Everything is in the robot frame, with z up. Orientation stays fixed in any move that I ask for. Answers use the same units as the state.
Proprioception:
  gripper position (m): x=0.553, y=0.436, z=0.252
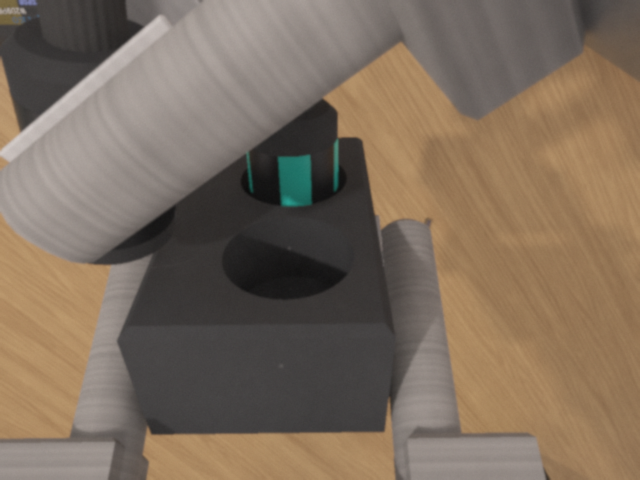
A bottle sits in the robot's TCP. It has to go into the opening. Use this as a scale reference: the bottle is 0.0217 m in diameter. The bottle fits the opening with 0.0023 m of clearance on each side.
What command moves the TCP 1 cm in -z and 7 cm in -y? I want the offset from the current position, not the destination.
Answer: x=0.000, y=-0.070, z=-0.010
